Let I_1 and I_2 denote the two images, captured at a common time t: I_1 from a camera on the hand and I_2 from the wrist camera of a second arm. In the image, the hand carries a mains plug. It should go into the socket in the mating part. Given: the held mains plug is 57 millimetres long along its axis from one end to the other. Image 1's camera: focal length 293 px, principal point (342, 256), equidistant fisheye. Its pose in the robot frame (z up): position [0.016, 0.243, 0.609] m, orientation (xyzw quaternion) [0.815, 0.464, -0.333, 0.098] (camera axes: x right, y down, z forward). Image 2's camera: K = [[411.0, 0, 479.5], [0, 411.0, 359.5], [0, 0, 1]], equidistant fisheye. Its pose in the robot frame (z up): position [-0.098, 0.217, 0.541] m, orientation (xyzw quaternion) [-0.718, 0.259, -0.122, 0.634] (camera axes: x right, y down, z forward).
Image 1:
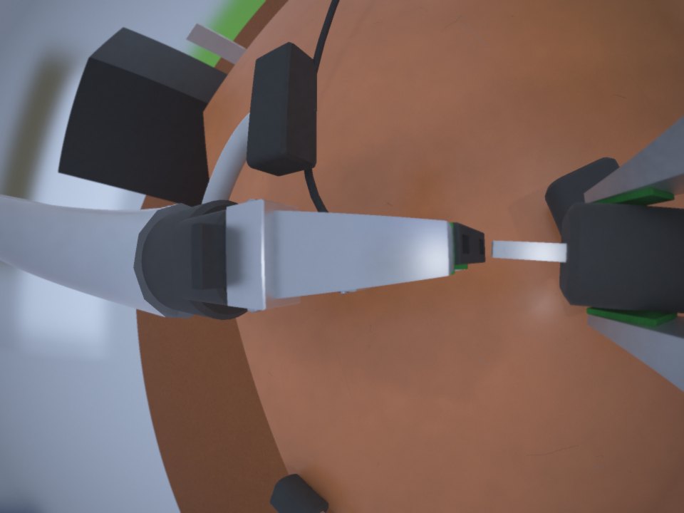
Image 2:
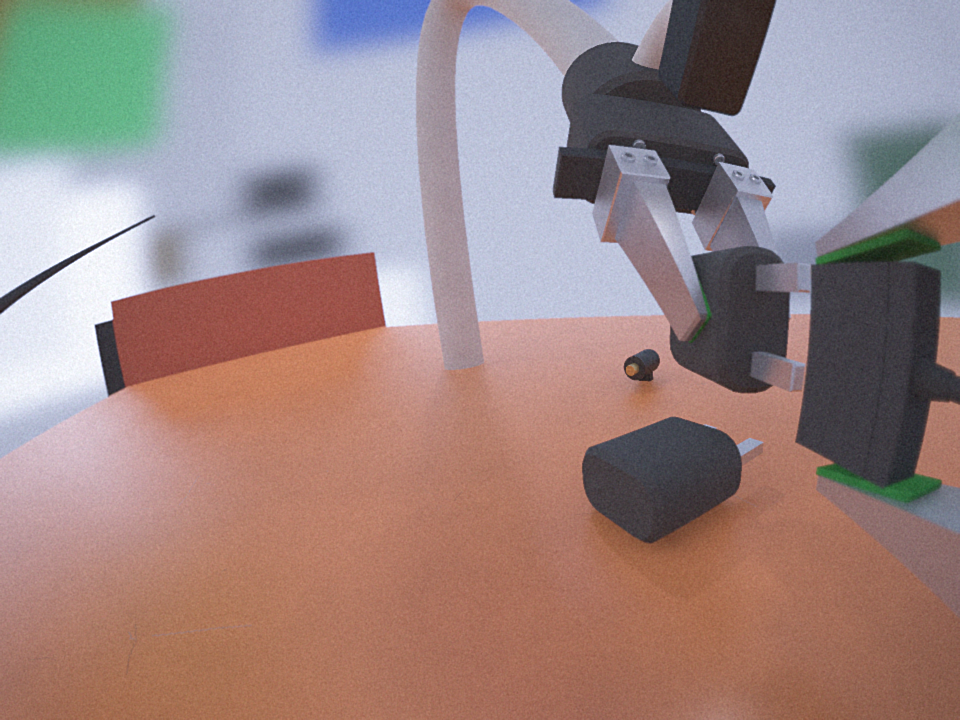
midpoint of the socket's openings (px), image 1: (474, 245)
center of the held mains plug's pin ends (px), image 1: (499, 250)
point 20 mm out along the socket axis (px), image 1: (538, 242)
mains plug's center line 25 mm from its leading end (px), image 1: (585, 255)
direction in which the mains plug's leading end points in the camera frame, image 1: [-0.77, -0.05, 0.63]
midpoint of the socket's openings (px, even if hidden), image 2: (822, 355)
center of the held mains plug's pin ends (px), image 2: (803, 328)
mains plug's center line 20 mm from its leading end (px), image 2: (757, 321)
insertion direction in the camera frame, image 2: [0.00, 0.15, -0.99]
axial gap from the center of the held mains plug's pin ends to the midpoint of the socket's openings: 0.0085 m
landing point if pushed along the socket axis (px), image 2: (829, 332)
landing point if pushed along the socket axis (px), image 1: (471, 251)
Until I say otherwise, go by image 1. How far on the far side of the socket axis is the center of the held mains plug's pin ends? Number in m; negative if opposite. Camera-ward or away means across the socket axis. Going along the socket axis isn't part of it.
-0.0047
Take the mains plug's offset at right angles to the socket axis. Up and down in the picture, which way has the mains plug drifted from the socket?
Down
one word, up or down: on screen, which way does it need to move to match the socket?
up
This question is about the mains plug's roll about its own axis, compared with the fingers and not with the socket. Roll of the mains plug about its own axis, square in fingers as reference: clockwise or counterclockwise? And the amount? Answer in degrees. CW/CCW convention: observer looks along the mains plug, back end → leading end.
0°
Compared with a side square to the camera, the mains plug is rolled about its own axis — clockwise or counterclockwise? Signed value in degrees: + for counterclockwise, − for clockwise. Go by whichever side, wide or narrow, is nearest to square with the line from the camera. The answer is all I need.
-1
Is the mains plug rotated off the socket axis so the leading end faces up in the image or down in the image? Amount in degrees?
5° up
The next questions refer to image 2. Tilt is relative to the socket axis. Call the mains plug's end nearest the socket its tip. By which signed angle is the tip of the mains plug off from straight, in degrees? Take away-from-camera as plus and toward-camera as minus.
-5°
